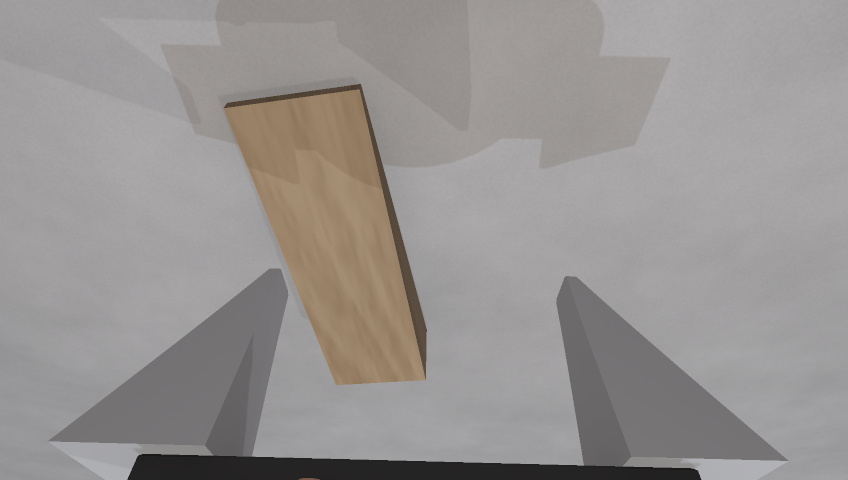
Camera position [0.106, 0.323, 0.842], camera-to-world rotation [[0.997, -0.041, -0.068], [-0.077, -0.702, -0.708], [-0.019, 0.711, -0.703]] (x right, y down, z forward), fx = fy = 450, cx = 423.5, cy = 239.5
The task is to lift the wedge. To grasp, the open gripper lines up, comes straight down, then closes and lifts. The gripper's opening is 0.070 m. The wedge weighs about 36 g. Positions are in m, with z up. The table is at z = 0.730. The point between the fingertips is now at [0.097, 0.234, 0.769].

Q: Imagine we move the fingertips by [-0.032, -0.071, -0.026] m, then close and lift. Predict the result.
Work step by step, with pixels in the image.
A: Open fingertips: [275, 344] and [445, 348]
Their height above the table: 0.013 m
Way in: clear.
The fingers overlap it by 0.011 m from their tips.
Width at the pads: 0.038 m
Once gripped, the pads press on it about 5° from head-on.
Weight: about 36 g
Center of mass: [358, 287], 0.033 m horizontally from the middle of where it's gripped
The pads can hold that.
Answer: It's held firmly, and lifts cleanly.
